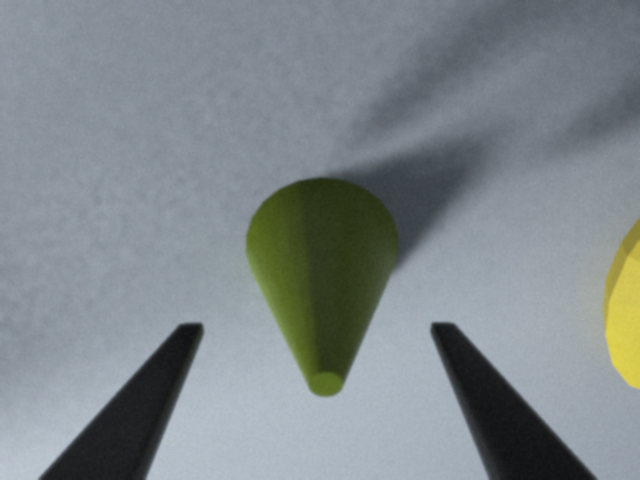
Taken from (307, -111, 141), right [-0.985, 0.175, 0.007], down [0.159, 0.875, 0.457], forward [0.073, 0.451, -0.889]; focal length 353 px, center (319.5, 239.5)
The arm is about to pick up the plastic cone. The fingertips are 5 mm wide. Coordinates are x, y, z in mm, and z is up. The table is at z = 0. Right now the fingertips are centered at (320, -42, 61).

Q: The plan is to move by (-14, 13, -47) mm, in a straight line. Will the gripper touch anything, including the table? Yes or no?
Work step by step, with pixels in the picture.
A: Path of the gripper's tip: (317, 327) to (354, 270)
Height above the table: 61 mm to 14 mm
After 37 mm, a finger hits the plastic cone at (261, 284).
Answer: Yes

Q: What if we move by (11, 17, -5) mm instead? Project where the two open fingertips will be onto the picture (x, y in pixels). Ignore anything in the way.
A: (192, 362) and (393, 361)

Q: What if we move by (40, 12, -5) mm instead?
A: (102, 363) and (304, 362)
